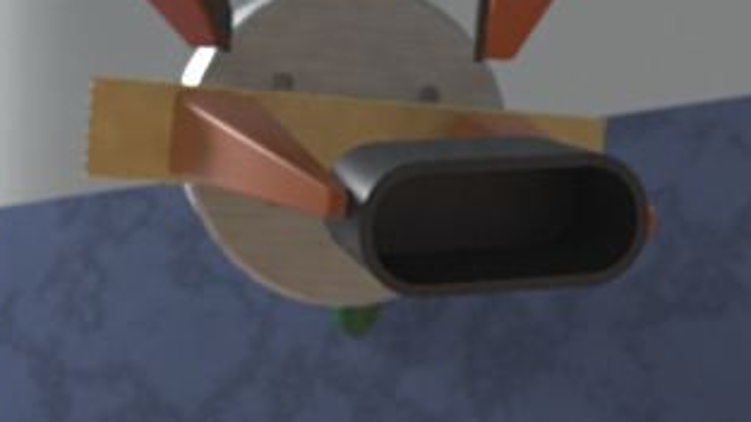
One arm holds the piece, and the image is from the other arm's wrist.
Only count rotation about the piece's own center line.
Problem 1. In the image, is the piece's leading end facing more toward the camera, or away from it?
toward
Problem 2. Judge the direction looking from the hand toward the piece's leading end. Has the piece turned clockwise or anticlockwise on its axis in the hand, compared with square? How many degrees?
clockwise, 6.9°
